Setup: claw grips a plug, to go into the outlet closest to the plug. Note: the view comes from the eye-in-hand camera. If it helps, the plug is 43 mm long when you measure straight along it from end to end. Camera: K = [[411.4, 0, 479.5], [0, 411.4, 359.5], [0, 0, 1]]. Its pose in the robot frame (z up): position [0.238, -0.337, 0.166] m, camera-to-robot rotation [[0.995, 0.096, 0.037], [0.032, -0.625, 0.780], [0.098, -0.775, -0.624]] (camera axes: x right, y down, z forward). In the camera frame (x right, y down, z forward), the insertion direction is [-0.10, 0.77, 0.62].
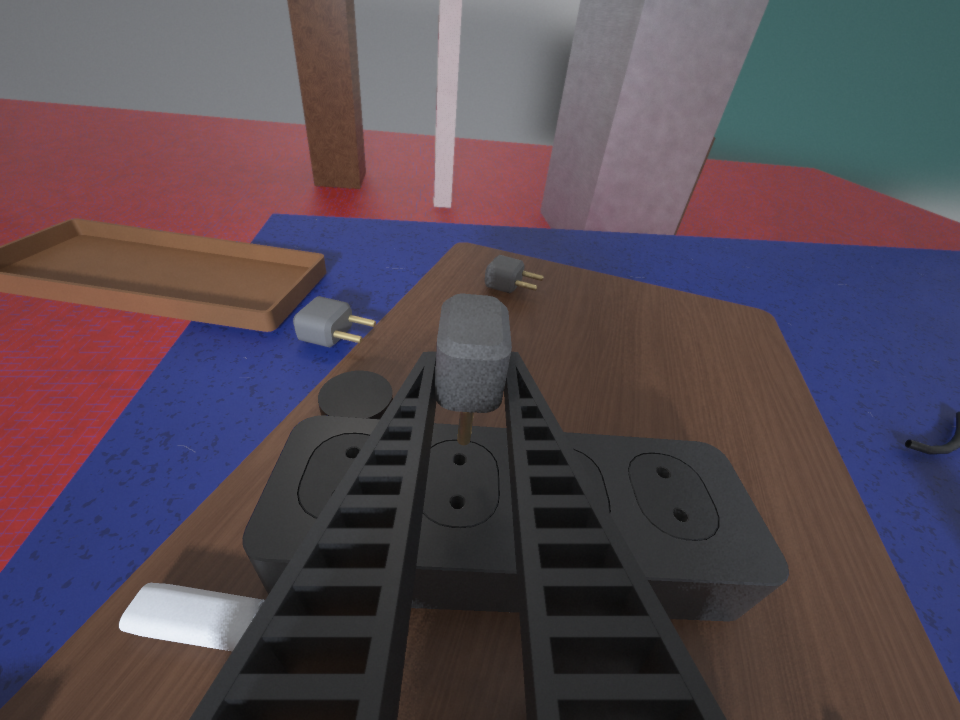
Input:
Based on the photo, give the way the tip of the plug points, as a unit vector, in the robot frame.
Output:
[0.00, 0.00, -1.00]
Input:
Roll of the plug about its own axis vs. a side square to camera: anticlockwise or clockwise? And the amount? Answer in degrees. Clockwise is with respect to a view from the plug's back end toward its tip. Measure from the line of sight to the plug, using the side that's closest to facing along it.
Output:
anticlockwise, 3°
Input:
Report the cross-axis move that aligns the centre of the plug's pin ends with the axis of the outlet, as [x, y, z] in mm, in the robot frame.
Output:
[0.1, -6.1, 0.0]
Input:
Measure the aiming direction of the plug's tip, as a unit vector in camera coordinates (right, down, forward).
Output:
[-0.10, 0.77, 0.62]
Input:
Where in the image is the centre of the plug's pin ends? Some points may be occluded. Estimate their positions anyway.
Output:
(464,420)
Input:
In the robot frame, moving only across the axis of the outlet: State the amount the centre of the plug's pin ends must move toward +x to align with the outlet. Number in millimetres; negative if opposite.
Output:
0.1
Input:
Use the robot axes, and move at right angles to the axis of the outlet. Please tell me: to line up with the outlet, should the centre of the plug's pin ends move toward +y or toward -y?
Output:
-y
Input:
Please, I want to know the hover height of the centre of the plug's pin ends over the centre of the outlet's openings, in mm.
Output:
26.6 mm
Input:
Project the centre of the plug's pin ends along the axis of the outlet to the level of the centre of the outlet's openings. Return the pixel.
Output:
(459,466)
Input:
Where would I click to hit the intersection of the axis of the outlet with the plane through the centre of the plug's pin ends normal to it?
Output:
(463,433)
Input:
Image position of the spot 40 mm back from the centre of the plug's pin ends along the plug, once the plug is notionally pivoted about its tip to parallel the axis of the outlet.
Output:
(474,326)
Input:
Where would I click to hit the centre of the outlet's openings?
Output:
(458,479)
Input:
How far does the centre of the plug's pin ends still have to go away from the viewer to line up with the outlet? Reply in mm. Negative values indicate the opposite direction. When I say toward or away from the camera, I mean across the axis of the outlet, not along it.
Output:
-6.1
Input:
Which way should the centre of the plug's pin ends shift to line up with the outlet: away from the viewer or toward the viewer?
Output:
toward
